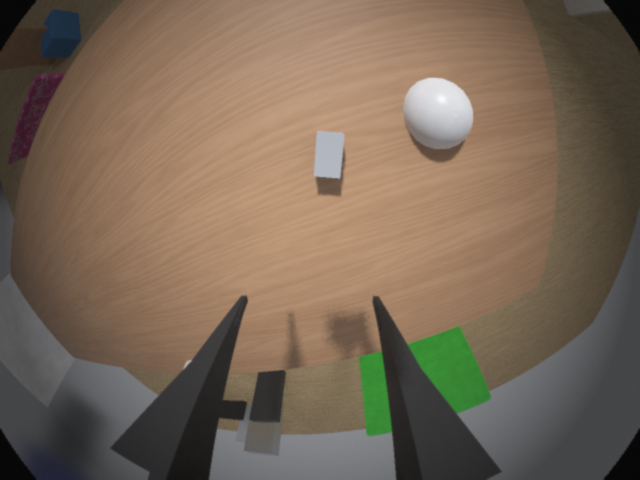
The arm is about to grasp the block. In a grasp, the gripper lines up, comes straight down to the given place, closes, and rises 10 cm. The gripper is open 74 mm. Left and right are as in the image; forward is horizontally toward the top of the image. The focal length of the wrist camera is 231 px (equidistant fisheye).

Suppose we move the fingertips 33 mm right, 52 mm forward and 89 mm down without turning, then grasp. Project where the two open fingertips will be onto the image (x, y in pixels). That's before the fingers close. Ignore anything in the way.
[308, 173] and [397, 174]

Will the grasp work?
No

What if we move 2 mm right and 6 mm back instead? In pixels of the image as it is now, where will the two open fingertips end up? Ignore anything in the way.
[252, 304] and [374, 305]

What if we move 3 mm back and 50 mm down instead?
[265, 256] and [361, 256]

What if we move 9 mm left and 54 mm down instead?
[254, 250] and [349, 249]
